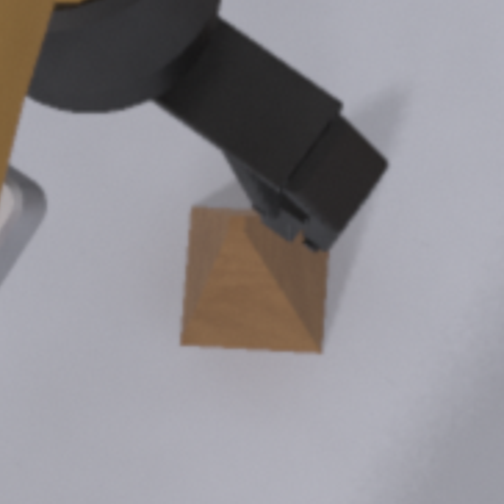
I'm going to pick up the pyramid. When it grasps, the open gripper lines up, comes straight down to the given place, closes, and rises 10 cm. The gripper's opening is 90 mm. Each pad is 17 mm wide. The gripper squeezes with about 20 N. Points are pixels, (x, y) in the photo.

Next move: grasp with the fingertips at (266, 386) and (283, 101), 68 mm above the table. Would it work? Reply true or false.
true
